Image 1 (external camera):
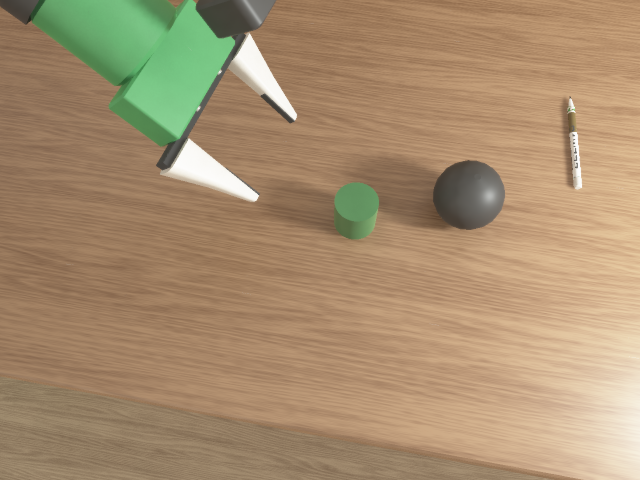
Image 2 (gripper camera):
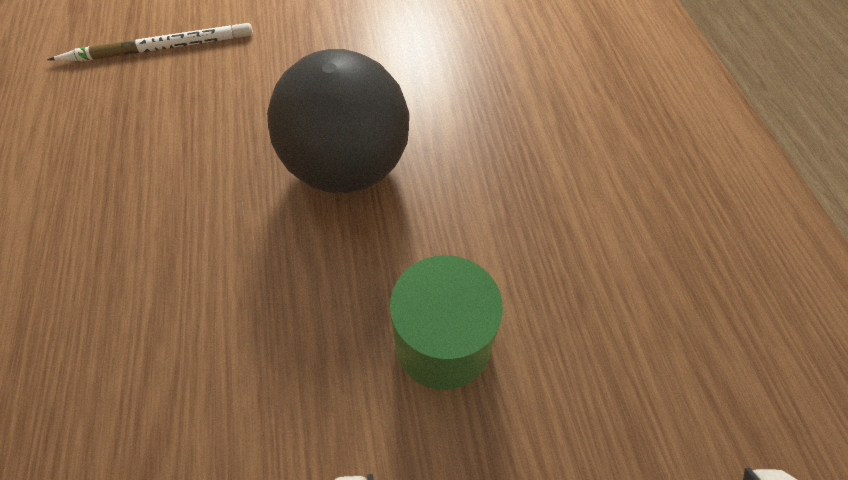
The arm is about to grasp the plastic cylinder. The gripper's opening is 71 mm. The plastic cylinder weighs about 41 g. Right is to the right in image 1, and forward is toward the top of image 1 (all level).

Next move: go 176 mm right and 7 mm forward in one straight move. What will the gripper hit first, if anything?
Nothing
